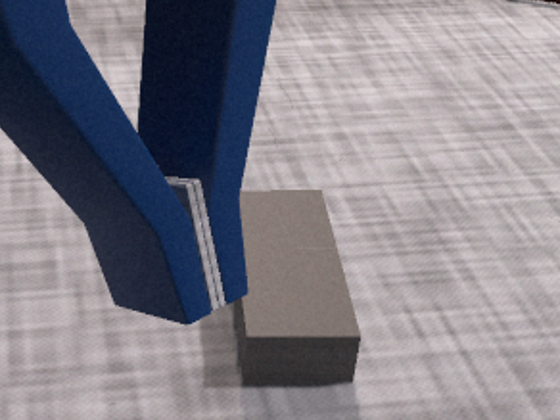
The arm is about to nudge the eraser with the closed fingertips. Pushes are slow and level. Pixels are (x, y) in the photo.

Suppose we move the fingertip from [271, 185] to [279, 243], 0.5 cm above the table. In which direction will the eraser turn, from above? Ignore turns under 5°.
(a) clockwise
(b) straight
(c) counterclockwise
b
